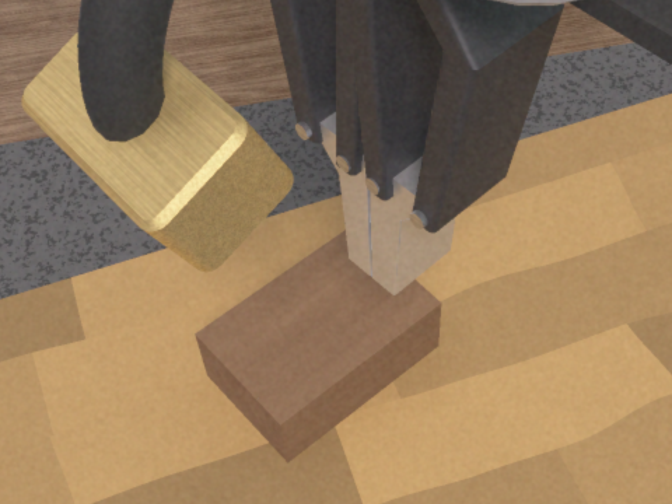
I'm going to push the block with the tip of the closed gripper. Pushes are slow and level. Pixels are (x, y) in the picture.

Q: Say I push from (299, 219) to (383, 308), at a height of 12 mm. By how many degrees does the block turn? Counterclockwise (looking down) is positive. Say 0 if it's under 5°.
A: -42
